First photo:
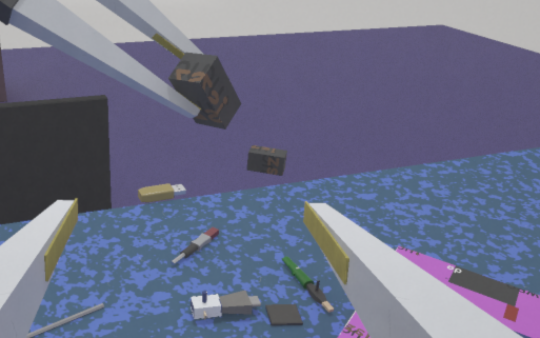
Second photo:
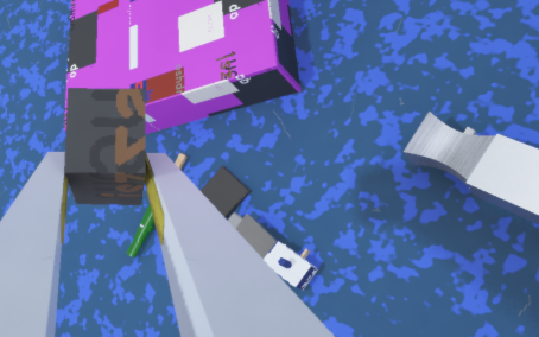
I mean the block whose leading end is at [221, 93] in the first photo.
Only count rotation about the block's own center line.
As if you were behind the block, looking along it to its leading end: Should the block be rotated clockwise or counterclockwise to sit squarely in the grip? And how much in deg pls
clockwise, 4°
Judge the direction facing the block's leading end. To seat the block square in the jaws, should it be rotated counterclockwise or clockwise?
counterclockwise
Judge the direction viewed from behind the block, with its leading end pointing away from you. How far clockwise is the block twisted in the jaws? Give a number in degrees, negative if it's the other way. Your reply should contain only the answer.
-4
